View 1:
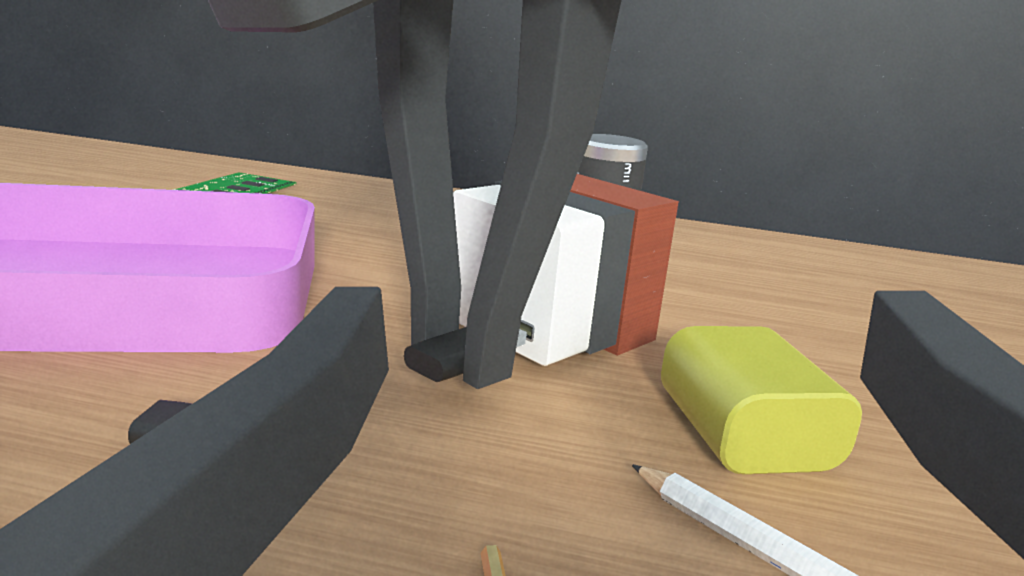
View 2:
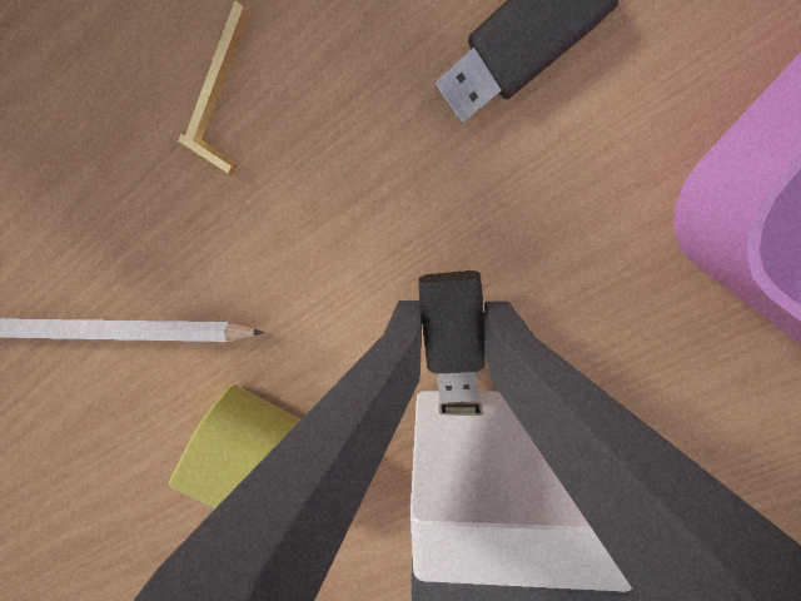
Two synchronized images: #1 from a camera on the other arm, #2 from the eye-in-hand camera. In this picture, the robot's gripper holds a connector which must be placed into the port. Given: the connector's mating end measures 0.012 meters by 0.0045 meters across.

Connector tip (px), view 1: x=512, y=332
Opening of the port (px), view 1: x=519, y=327
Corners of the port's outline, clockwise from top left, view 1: x=507, y=315, x=533, y=327, x=531, y=340, x=506, y=327
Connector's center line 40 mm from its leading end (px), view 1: x=426, y=362
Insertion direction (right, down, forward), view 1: [0.70, -0.19, 0.68]
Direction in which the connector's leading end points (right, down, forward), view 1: [0.65, -0.19, 0.74]
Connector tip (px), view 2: x=458, y=397
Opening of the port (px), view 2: x=460, y=408
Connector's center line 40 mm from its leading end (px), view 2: x=449, y=281
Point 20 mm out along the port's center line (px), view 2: x=461, y=354
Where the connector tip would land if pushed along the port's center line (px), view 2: x=458, y=407
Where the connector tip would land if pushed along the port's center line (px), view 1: x=520, y=329

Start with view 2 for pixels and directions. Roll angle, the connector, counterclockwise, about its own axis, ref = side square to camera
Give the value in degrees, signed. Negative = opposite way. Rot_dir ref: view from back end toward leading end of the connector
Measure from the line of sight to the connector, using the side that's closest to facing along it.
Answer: 1

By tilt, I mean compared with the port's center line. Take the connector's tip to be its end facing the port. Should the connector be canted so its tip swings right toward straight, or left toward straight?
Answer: Left

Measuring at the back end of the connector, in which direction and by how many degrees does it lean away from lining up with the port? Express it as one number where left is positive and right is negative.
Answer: +4°

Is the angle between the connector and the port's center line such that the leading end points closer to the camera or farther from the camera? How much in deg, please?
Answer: Farther, 2°

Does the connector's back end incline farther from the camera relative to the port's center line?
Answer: No
